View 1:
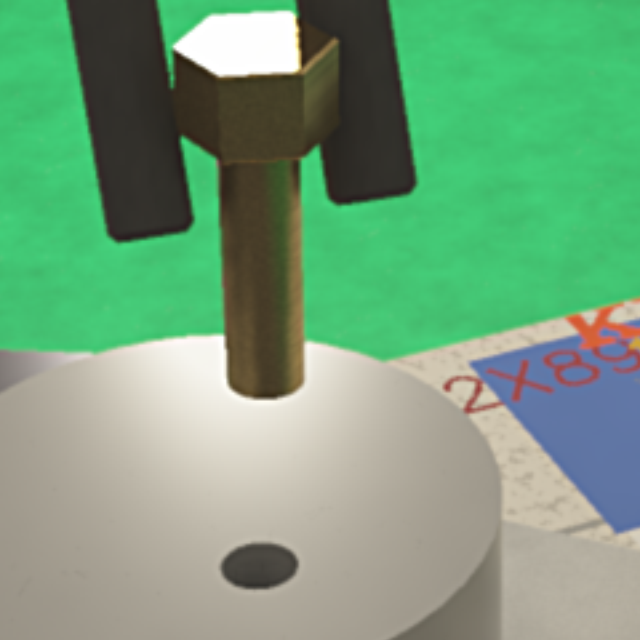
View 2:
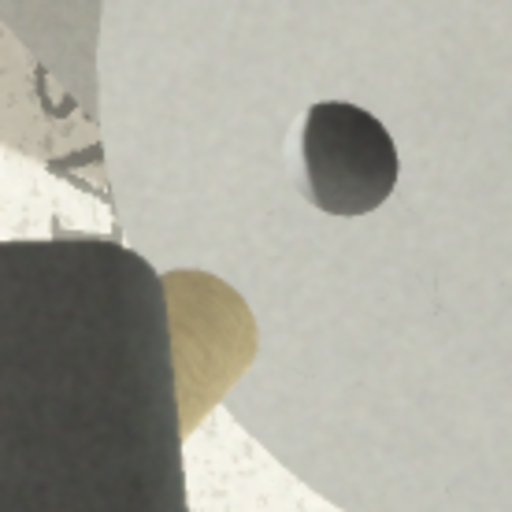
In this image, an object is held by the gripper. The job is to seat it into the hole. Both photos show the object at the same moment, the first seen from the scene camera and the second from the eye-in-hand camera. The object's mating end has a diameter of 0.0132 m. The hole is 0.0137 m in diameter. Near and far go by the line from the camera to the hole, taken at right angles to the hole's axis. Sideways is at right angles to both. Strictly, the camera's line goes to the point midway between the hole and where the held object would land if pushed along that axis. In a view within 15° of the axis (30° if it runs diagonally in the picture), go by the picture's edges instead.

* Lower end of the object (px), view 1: (265, 378)
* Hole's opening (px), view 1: (259, 565)
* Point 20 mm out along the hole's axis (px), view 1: (252, 472)
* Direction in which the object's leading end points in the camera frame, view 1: [0.02, 0.82, 0.57]
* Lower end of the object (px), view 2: (198, 327)
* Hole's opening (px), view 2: (340, 159)
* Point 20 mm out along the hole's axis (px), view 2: (270, 228)
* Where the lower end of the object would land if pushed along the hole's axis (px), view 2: (338, 187)
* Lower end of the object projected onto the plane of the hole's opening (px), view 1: (278, 562)
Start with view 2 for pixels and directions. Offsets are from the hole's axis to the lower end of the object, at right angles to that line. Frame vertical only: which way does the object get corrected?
Toward the top
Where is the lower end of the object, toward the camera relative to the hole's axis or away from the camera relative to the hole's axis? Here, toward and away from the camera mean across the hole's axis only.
Away
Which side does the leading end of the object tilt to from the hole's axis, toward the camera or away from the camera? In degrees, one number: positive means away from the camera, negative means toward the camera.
-1
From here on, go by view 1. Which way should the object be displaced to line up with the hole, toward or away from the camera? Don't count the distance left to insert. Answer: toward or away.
toward
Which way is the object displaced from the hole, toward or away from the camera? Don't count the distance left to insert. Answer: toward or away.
away
